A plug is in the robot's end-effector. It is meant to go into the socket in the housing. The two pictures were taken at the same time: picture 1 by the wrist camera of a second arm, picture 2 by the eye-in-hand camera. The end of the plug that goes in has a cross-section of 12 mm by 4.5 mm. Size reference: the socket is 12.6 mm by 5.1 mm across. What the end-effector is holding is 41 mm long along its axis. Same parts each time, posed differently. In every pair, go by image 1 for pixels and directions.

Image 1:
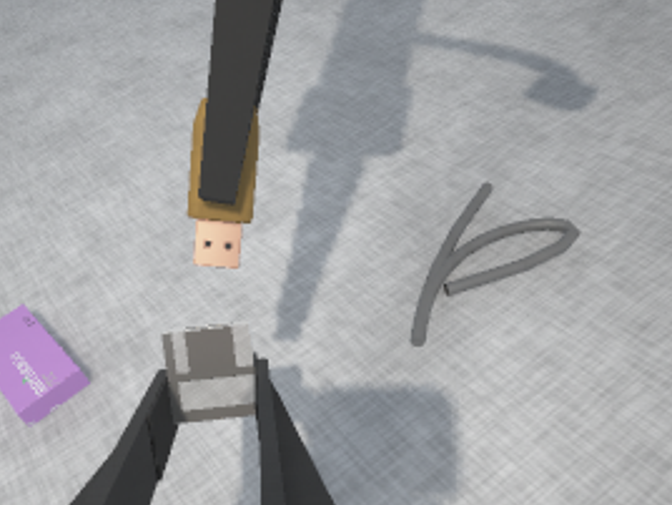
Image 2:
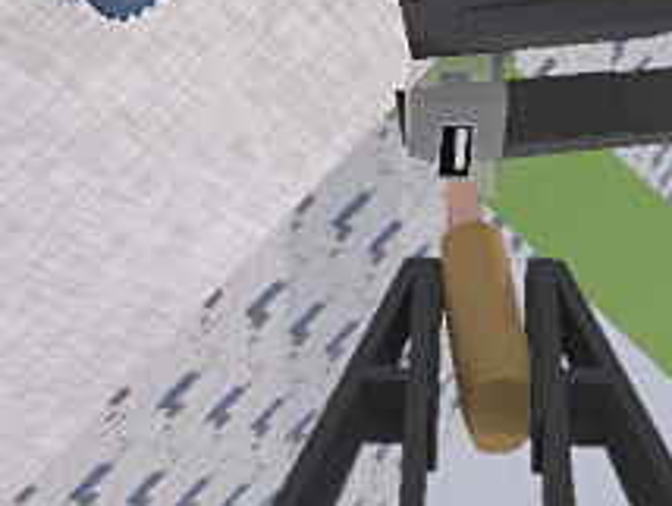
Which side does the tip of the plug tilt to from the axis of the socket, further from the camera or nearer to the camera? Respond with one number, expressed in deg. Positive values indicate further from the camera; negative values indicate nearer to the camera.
5
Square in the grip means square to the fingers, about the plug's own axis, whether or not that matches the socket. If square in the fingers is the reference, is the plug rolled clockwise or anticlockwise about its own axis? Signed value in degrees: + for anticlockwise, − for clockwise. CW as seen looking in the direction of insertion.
1
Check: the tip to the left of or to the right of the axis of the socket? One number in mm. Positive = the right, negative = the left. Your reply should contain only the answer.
4.2
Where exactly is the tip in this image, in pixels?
(216, 266)
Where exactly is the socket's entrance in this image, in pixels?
(207, 326)

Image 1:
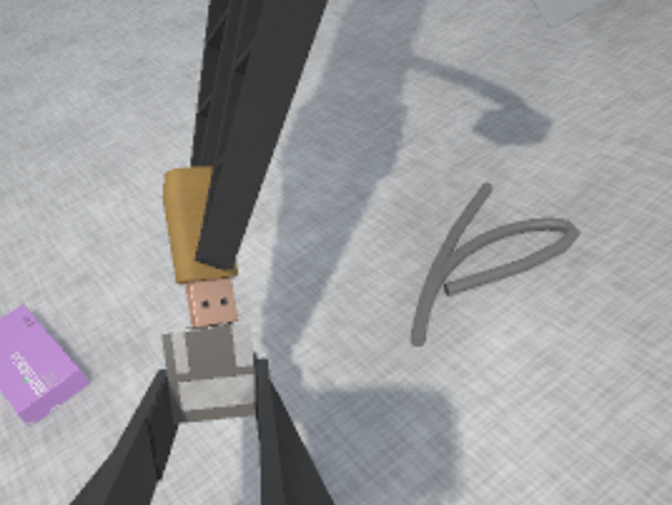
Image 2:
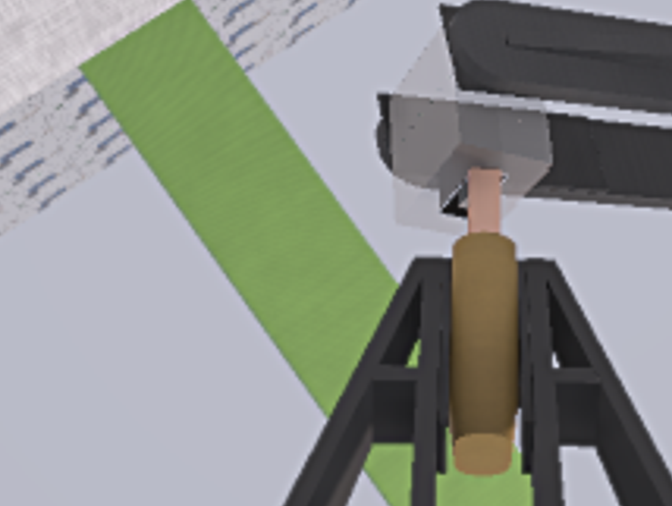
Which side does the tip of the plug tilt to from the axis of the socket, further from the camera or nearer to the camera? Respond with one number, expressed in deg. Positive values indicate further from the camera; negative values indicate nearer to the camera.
-4
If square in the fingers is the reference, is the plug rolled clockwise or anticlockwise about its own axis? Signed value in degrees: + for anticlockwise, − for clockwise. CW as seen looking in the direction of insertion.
0
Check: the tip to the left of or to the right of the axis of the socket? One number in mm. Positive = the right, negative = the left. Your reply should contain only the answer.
2.0
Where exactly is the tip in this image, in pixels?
(215, 324)
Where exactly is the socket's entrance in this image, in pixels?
(207, 326)
